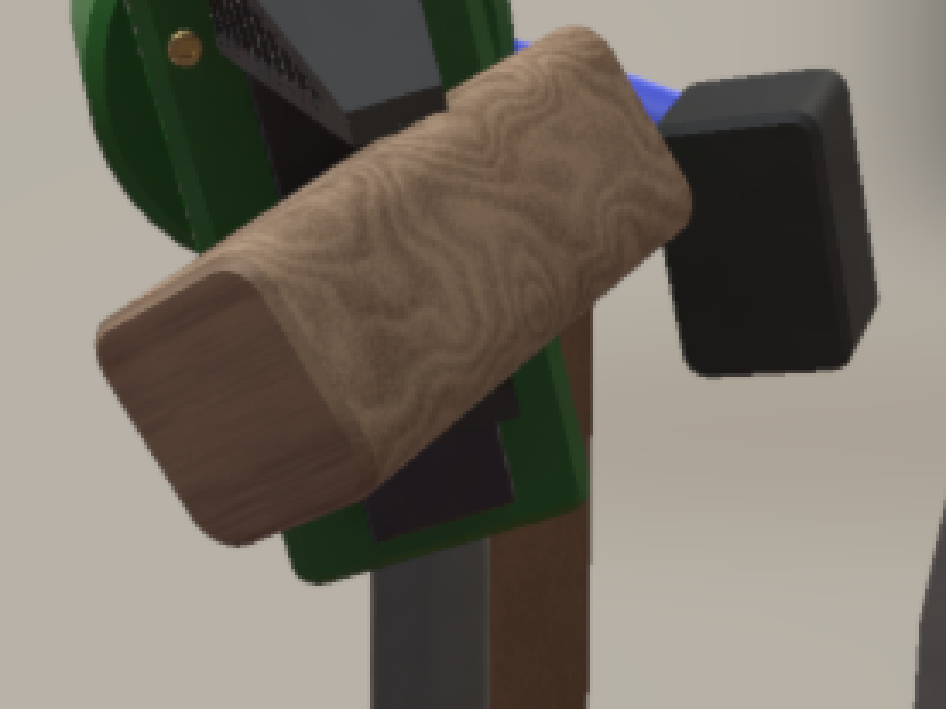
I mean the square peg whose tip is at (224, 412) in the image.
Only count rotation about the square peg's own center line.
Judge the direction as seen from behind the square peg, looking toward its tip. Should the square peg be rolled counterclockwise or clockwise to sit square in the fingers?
counterclockwise

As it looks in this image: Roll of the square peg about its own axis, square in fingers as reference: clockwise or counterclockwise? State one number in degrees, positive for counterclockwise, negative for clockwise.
+20

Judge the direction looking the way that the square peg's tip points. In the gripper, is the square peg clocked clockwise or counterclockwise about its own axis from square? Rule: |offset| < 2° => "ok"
clockwise

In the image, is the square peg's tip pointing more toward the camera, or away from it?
toward

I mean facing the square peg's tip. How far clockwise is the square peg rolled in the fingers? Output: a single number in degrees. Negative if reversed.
-20
